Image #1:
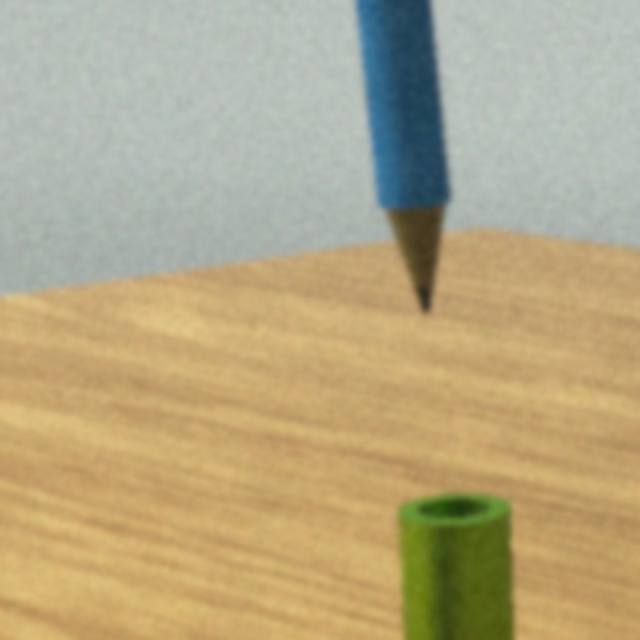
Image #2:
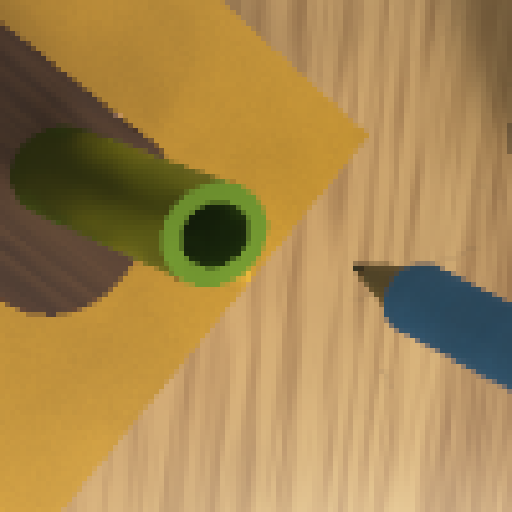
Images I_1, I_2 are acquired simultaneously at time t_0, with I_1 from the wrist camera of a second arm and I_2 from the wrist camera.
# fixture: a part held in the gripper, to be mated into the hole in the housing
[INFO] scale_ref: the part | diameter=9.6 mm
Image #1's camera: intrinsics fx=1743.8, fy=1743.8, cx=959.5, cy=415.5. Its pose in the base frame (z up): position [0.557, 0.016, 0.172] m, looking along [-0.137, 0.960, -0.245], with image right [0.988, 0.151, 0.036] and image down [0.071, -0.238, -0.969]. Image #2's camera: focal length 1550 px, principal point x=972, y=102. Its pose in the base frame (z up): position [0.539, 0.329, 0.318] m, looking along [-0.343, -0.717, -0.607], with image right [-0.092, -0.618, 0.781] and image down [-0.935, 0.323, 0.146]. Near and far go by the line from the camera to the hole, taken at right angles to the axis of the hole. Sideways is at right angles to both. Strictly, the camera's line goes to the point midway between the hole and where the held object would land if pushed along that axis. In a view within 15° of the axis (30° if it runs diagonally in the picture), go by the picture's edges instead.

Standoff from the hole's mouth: 29.1 mm
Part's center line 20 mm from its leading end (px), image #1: x=410, y=165
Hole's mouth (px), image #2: x=215, y=234
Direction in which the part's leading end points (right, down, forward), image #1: [0.04, 0.97, 0.22]
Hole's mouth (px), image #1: x=454, y=508
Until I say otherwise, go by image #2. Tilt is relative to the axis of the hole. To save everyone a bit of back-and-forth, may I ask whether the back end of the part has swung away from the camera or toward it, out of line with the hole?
Away
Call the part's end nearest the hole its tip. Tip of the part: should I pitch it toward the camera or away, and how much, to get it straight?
Away, 2°
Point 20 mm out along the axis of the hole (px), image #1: x=449, y=371
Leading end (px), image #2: x=355, y=266
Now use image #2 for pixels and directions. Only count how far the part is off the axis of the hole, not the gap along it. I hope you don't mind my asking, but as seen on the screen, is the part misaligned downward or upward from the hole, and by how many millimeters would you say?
Upward, 3.1 mm
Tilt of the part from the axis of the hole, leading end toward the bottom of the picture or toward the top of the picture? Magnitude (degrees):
Up, 4°
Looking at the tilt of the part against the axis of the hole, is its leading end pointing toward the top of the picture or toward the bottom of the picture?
Up
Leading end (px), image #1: x=426, y=313
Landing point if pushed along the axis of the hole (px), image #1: x=434, y=518
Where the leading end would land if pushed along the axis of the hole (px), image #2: x=250, y=225
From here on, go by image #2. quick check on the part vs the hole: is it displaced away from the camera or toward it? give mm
away from the camera, 4.2 mm
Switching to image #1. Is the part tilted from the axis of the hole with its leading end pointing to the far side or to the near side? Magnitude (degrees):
Near side, 2°
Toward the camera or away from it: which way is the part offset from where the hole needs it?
Toward
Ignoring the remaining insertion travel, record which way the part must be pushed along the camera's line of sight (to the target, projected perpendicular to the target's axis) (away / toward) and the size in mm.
Away, 4.4 mm
